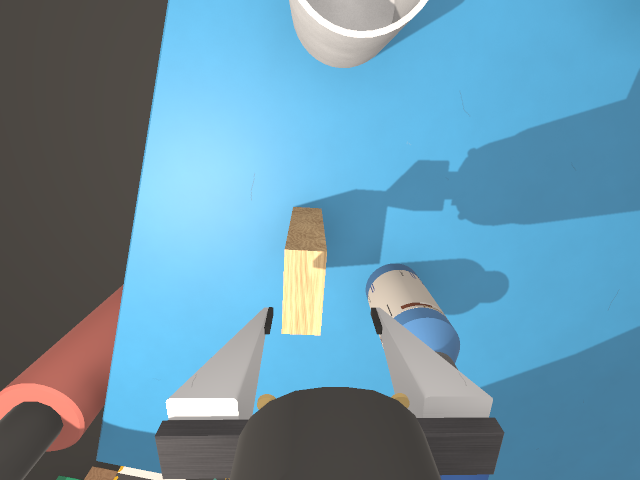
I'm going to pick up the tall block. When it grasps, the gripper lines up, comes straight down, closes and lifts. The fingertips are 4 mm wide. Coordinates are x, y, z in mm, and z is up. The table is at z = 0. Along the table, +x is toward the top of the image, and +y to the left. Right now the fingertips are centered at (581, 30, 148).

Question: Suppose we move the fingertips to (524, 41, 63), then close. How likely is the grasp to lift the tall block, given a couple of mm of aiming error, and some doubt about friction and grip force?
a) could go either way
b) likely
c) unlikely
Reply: c
